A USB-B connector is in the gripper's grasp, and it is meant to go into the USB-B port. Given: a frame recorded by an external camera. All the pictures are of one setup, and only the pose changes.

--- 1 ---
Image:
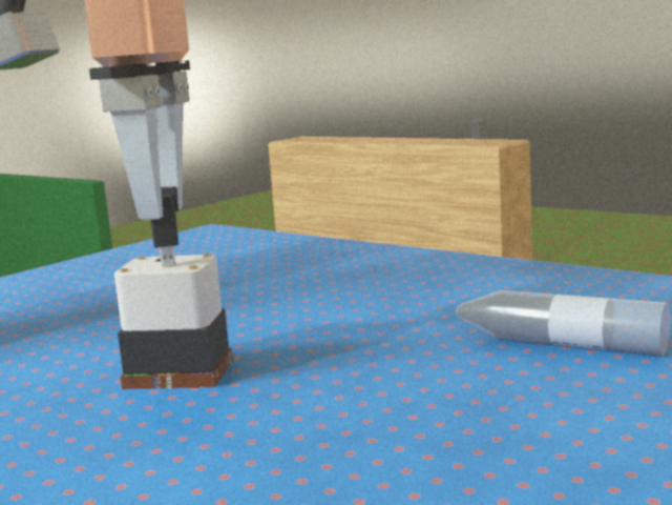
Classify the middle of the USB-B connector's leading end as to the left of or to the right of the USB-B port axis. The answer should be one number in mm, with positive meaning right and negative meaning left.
2.1

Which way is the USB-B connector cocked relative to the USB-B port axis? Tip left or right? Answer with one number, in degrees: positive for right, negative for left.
0.0
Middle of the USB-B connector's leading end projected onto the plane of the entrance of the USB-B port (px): (168, 266)
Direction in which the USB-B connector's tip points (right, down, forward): [0.07, 0.97, 0.22]

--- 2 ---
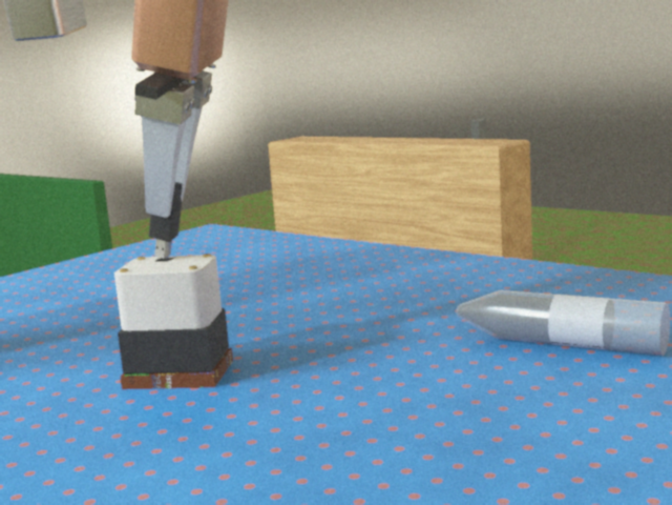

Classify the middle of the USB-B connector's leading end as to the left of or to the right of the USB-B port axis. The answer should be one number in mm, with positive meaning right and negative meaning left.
-0.9

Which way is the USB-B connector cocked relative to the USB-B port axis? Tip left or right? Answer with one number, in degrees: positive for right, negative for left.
-10.6
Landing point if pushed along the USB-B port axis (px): (162, 259)
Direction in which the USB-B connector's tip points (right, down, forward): [-0.16, 0.89, 0.42]

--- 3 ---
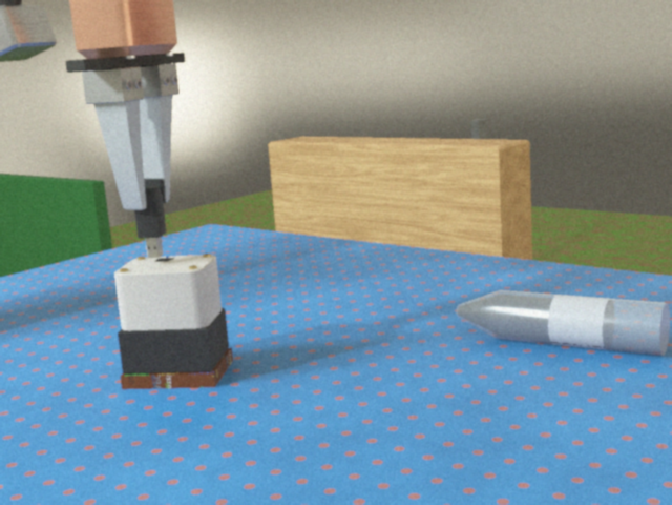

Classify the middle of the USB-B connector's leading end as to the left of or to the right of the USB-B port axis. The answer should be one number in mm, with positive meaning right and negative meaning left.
-4.9

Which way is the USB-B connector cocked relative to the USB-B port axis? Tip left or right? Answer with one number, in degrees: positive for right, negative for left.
0.0
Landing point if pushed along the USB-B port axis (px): (155, 264)
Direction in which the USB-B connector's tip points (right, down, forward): [0.07, 0.97, 0.22]

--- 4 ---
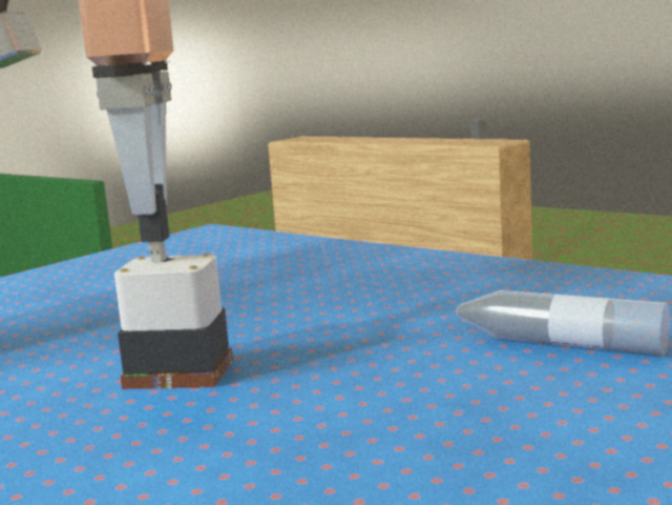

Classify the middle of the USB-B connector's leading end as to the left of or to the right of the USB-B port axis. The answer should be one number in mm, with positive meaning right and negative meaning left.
-3.5

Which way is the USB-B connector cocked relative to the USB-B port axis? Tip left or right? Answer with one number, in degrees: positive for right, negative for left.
0.1
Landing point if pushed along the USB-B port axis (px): (158, 261)
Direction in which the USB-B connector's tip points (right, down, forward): [0.07, 0.97, 0.22]

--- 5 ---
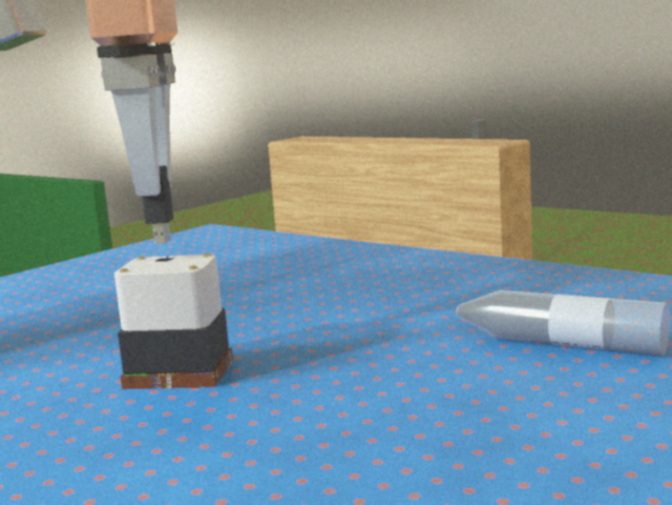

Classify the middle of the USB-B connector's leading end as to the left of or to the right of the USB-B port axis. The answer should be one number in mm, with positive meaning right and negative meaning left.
0.0

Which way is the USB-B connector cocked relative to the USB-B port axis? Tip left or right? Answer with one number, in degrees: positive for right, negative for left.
0.0
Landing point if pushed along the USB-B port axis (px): (164, 259)
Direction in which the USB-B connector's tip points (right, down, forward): [0.07, 0.97, 0.22]

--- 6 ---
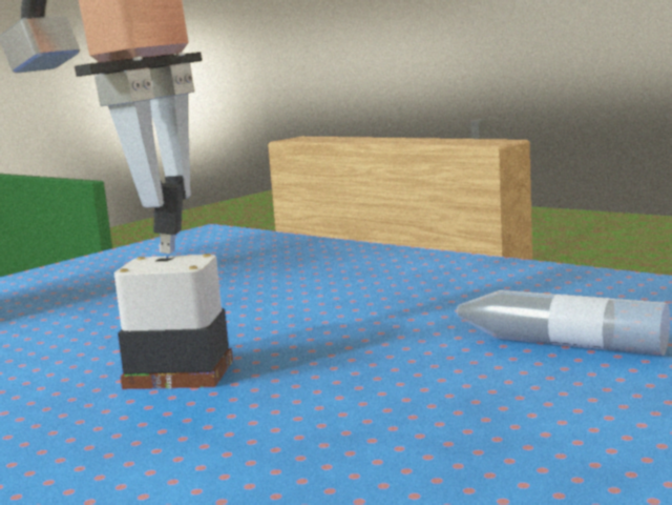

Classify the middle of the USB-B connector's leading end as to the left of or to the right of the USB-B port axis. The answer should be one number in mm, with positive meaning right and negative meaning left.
1.9

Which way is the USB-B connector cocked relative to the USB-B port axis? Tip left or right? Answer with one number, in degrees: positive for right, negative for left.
-8.5
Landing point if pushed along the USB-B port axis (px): (167, 257)
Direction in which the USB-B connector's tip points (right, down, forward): [-0.09, 0.96, 0.26]

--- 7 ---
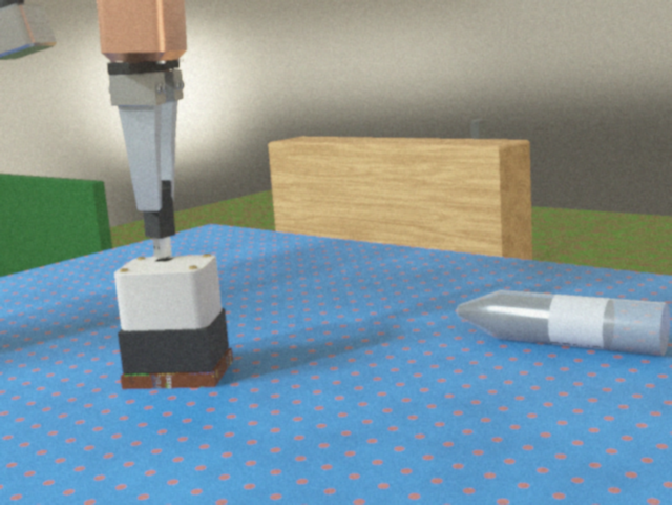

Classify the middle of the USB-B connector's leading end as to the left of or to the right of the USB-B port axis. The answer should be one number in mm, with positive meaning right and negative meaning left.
-0.8

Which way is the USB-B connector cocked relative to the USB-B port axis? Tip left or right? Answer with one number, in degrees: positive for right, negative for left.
-1.8
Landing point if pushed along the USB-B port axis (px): (162, 258)
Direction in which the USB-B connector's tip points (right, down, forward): [0.04, 0.97, 0.24]

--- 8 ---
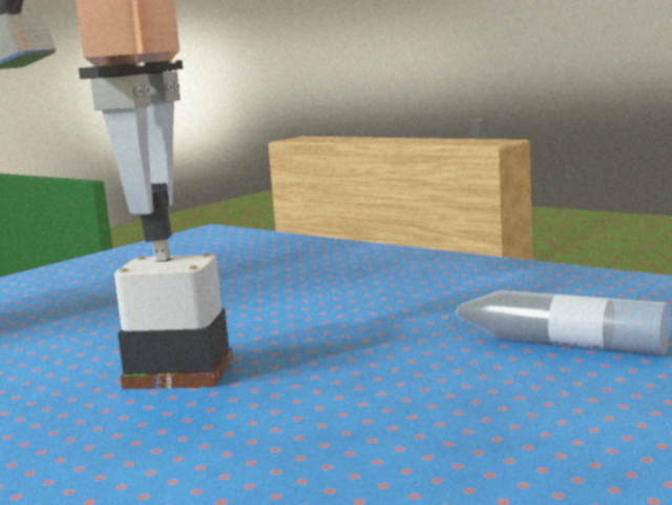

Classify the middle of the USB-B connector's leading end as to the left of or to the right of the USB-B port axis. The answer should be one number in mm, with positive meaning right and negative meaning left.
-0.7

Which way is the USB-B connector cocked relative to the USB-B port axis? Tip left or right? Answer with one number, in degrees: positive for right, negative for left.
3.7
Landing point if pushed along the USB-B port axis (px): (162, 260)
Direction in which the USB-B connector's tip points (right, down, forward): [0.14, 0.97, 0.20]
